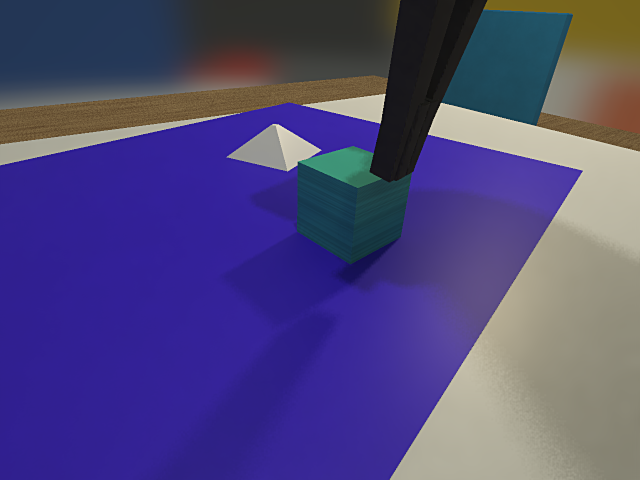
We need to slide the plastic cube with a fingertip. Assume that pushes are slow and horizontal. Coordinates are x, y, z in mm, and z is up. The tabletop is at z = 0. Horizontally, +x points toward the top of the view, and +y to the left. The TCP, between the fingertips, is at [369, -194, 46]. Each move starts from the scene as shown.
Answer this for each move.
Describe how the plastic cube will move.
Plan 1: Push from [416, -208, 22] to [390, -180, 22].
It slides along with almost no turn.
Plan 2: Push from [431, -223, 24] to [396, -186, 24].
It slides along with almost no turn.
